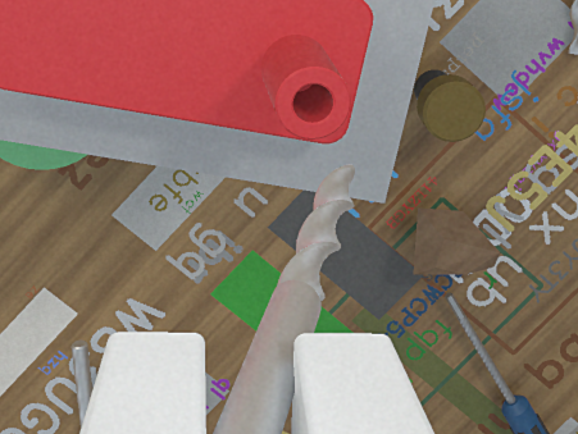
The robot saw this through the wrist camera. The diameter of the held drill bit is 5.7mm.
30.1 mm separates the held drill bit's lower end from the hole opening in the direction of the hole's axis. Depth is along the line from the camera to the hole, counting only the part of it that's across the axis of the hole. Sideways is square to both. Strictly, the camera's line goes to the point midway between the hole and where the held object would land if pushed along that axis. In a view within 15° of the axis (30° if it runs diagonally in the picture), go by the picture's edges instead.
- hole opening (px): (313, 104)
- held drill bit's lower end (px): (342, 179)
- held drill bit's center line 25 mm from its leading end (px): (317, 247)
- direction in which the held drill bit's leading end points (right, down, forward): [0.27, -0.16, 0.95]
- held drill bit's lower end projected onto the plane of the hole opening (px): (310, 113)
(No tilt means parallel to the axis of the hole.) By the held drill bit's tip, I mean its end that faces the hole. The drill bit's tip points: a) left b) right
b
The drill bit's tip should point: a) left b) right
a
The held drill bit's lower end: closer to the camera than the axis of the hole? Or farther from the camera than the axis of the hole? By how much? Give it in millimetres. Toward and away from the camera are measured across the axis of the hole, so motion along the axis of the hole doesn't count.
1.3 mm farther
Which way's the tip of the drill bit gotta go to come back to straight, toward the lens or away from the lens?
Toward
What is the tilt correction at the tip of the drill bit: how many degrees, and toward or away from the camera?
10.2° toward the camera
